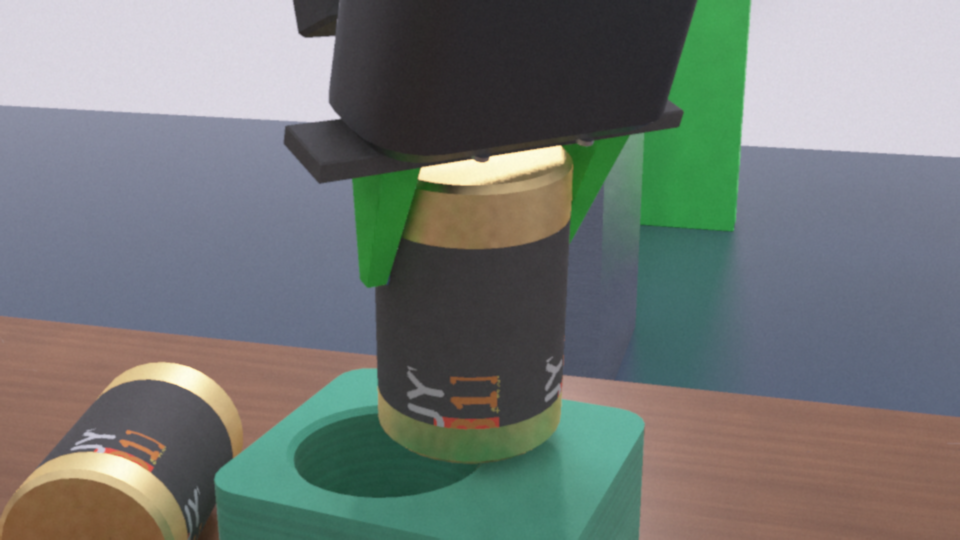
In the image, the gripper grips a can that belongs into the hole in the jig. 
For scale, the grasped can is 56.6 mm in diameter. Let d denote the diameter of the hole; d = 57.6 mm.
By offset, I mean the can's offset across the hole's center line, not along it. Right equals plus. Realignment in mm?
-25.3 mm

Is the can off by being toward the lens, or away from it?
Away from the lens, 7.0 mm.

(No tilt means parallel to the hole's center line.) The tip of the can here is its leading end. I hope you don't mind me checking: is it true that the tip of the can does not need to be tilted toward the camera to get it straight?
No
